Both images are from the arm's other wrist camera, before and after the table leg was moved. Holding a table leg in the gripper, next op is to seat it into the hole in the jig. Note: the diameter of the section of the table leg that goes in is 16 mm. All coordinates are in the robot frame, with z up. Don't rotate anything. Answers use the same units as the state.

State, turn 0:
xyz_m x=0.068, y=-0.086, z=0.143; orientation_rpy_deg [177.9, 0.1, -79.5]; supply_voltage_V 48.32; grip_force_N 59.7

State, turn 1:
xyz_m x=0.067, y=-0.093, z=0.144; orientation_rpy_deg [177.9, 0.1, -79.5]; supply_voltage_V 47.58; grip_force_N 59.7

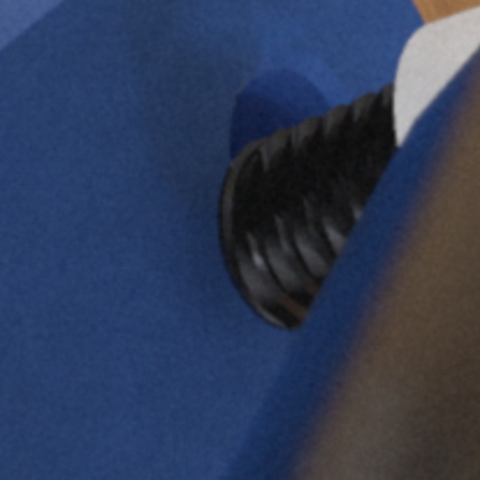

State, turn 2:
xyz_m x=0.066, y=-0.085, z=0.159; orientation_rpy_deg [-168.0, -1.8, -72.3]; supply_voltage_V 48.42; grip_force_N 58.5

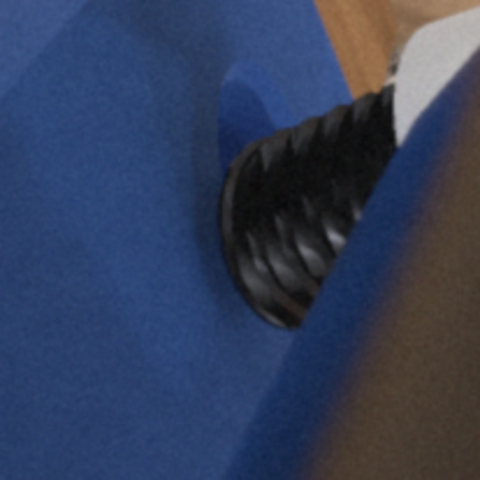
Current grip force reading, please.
58.5 N

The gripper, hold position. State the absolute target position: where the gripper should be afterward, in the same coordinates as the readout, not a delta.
x=0.066, y=-0.085, z=0.159
